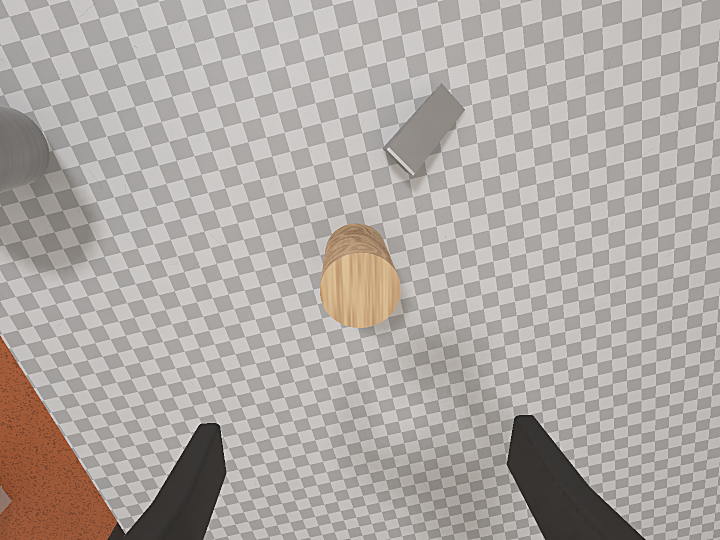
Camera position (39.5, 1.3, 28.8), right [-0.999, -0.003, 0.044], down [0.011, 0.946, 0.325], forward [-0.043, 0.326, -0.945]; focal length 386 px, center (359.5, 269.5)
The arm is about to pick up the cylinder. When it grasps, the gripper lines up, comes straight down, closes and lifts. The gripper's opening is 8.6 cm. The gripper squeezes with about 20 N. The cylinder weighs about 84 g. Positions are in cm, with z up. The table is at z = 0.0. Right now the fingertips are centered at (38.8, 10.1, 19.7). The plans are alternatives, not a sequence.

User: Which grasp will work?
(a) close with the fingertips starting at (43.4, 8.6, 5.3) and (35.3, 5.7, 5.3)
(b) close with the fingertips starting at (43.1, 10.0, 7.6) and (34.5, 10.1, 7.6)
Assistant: (b)

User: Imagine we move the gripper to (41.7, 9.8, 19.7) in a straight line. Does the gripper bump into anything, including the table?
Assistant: No

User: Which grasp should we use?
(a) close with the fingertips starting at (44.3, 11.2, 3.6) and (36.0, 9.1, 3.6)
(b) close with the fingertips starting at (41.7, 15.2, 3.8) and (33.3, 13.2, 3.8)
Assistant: (a)

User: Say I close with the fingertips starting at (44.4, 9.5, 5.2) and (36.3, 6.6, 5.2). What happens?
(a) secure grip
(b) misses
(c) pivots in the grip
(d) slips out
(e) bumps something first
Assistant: d

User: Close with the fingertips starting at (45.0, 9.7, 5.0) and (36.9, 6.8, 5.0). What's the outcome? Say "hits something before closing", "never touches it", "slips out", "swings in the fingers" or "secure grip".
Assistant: slips out

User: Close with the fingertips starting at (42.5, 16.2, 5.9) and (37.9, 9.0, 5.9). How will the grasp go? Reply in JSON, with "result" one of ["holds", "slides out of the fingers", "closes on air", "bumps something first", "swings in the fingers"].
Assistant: {"result": "bumps something first"}

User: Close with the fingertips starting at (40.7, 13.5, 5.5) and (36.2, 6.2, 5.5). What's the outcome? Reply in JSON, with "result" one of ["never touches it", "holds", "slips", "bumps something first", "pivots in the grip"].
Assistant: {"result": "holds"}

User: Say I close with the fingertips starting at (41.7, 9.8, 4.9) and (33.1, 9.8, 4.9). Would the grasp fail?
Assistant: No

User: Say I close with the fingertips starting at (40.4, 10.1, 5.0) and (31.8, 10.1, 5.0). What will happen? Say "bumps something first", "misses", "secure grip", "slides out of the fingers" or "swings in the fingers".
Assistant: bumps something first
